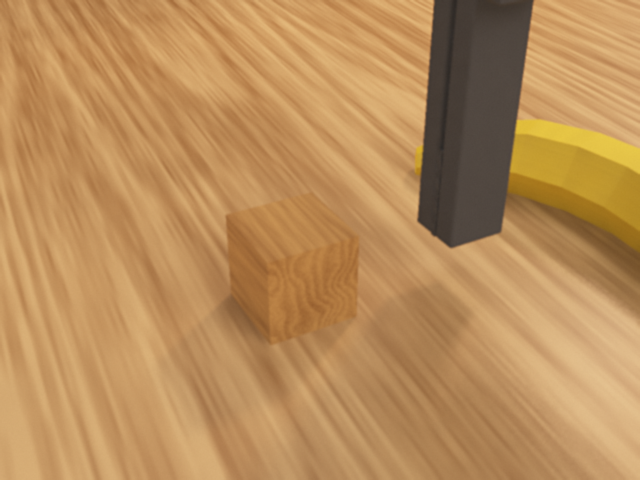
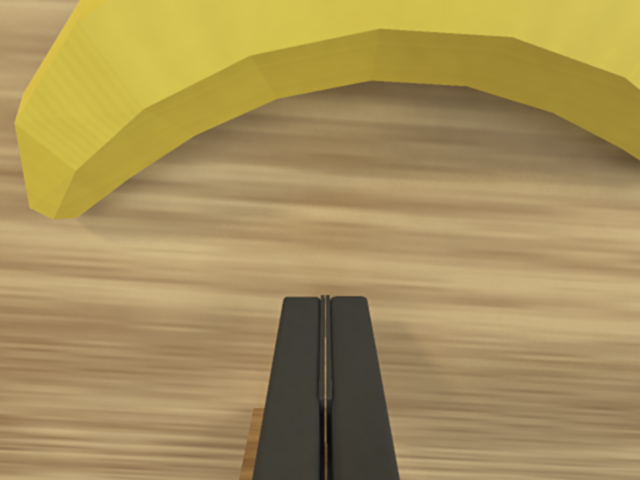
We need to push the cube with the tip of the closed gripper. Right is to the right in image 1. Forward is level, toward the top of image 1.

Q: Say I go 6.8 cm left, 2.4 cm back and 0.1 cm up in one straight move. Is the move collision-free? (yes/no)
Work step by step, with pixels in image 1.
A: Path of the gripper's tip: (458, 227) to (244, 266)
Height above the table: 1.7 cm to 1.7 cm
After 3.2 cm, a finger hits the cube at (325, 238).
Answer: no
